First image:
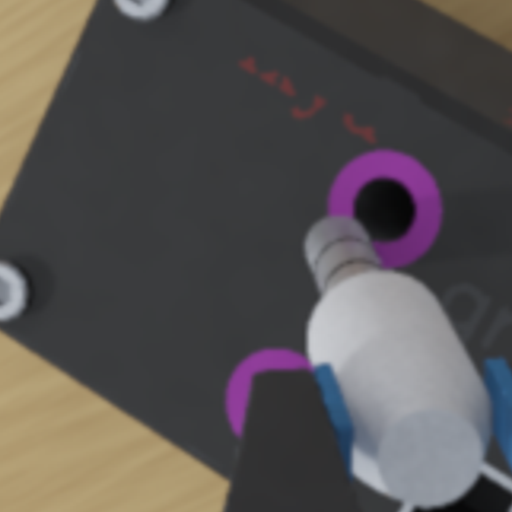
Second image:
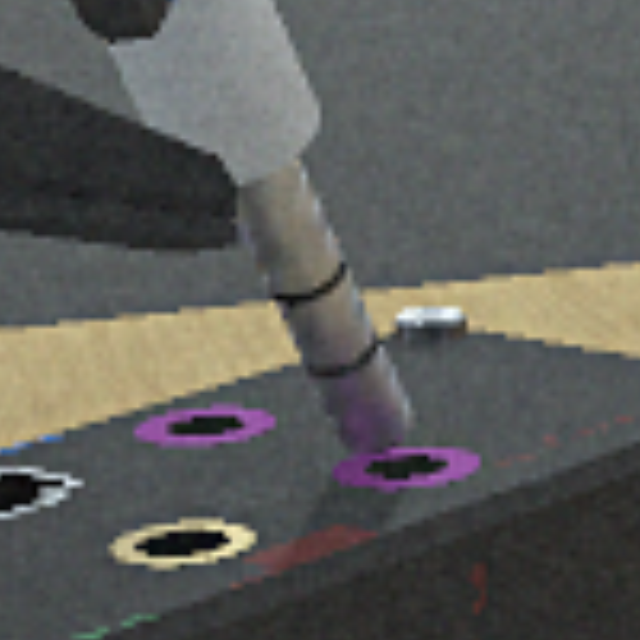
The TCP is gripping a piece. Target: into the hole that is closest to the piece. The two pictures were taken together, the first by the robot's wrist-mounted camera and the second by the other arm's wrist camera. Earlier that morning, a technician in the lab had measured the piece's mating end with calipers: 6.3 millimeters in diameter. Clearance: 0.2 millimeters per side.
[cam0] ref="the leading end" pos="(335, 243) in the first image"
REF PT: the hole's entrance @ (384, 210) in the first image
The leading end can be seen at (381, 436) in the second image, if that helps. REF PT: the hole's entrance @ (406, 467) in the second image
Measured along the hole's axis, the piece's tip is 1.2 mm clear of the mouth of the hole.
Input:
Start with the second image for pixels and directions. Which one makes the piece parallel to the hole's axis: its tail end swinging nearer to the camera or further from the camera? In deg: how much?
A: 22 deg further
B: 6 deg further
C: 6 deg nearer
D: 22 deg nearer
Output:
A

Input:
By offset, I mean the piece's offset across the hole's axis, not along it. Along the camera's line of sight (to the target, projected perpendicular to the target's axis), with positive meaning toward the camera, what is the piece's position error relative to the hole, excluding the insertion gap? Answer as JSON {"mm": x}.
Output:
{"mm": -5.5}

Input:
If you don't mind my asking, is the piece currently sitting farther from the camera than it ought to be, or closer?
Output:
farther

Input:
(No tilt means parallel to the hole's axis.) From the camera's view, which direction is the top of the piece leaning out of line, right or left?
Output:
Left
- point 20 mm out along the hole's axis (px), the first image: (318, 231)
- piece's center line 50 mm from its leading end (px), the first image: (412, 419)
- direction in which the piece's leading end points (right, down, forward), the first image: [-0.01, -0.37, 0.93]
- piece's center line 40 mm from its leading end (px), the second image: (192, 28)
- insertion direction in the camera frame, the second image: [0.05, 0.94, 0.34]
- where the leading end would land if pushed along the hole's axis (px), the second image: (382, 450)
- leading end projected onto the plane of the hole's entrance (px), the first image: (339, 241)

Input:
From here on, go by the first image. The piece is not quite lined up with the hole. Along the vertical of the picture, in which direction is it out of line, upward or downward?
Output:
Downward

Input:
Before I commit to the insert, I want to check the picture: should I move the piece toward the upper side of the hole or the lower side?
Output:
Move it toward the upper side in the picture.

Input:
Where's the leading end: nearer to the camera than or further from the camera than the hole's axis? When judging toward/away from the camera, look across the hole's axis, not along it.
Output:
further

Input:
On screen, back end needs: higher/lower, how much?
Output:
Higher, 17°

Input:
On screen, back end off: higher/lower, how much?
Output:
Lower, 17°
